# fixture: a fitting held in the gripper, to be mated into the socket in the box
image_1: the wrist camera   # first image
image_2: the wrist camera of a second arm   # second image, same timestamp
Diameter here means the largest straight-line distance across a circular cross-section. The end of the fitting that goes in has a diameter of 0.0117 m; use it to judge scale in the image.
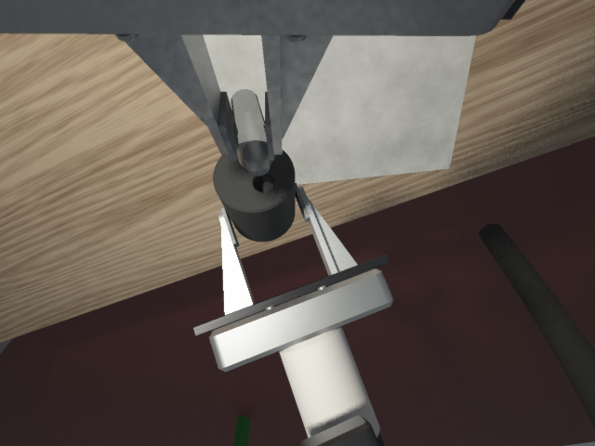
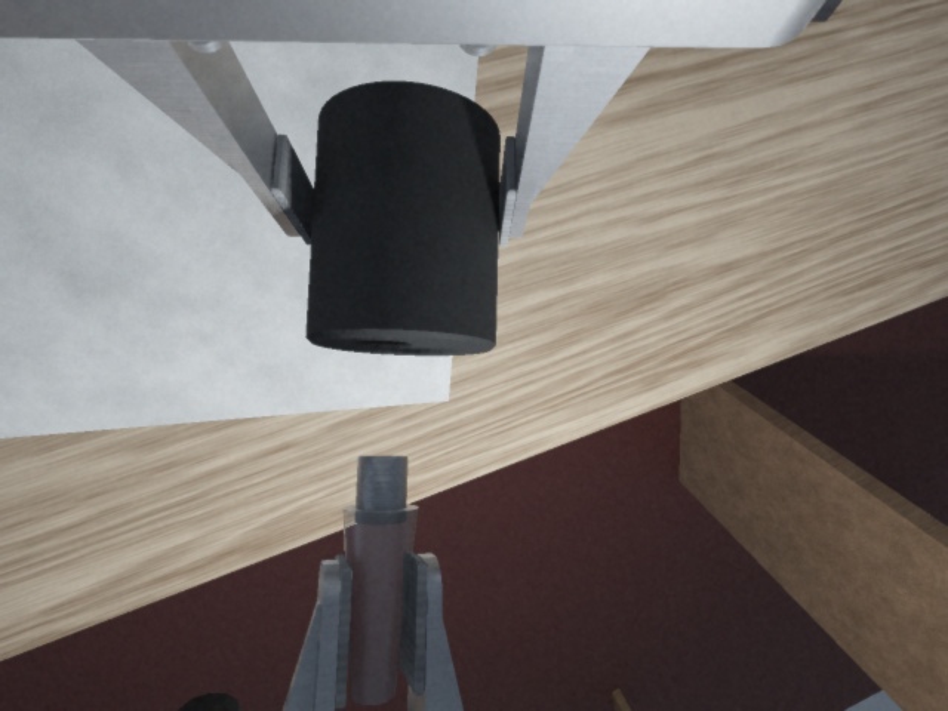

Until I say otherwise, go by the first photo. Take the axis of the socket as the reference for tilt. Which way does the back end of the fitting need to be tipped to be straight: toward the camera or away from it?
The back end needs to be tipped away from the camera.
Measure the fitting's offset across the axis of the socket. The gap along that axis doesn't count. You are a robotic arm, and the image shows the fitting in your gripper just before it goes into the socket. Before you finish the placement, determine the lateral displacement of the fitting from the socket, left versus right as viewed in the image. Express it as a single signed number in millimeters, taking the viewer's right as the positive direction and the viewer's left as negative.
-1.0 mm
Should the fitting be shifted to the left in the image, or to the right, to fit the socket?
It should be shifted to the right.
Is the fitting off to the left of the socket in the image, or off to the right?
It's off to the left.
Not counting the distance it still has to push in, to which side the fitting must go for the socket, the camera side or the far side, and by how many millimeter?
To the far side, 5.2 mm.
